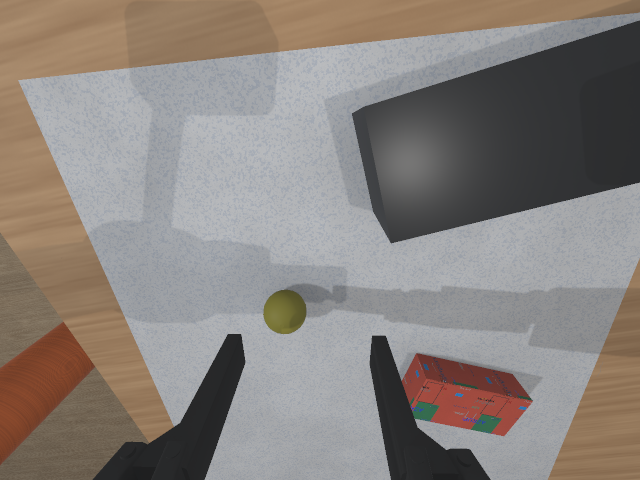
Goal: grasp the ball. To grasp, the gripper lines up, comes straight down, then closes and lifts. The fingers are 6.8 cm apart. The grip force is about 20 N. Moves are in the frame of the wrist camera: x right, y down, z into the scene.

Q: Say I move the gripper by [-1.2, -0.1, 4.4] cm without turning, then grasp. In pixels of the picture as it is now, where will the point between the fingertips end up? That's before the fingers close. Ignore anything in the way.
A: [292, 322]

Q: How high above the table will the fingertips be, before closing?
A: 1.7 cm

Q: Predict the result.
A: It's held firmly, and lifts cleanly.
